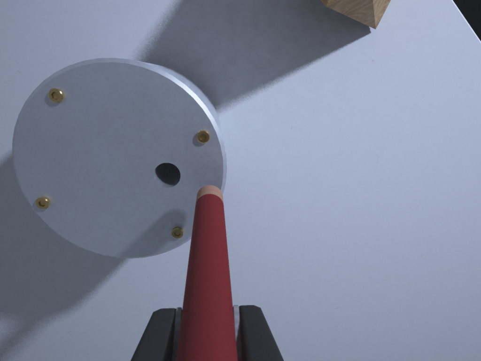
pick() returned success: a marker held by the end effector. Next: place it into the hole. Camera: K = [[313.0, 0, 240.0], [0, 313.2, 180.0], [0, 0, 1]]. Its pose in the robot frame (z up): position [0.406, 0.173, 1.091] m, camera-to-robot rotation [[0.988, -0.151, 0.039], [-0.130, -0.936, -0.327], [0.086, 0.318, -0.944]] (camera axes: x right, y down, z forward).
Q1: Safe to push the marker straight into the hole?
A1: Not yet. Shift the marker 20.6 mm to the left and 1.6 mm toward the viewer. Then guide it straight in.

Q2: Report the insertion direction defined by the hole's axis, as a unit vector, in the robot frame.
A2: [0.00, 0.00, -1.00]

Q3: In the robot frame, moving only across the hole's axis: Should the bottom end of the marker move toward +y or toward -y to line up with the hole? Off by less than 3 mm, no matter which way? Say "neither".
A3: +y

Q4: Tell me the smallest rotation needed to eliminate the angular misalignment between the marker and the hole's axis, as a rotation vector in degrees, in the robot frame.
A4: [0, 0, 0]

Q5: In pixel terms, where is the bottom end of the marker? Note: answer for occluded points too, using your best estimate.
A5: (209, 196)

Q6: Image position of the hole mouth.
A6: (167, 175)

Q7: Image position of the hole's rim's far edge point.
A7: (164, 187)

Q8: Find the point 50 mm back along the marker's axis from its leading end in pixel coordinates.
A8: (208, 259)

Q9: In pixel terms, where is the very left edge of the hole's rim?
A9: (153, 172)

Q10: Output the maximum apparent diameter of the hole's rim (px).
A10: 27 px

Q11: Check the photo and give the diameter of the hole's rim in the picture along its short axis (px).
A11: 25 px

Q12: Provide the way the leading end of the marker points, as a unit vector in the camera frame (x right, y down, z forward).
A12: [-0.09, -0.32, 0.94]

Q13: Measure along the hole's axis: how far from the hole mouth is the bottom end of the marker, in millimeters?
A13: 11.6 mm

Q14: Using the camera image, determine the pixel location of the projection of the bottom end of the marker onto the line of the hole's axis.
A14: (163, 183)

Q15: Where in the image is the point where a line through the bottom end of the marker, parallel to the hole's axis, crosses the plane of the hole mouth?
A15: (209, 187)
